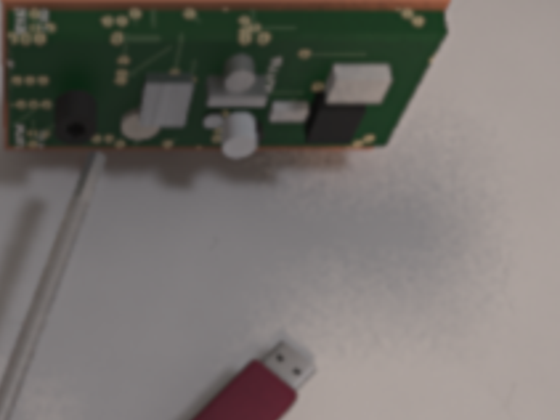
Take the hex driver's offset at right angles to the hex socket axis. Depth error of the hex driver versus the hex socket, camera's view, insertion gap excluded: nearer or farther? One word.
farther
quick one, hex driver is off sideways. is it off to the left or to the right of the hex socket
to the right
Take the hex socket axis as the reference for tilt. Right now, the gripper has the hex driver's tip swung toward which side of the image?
Right
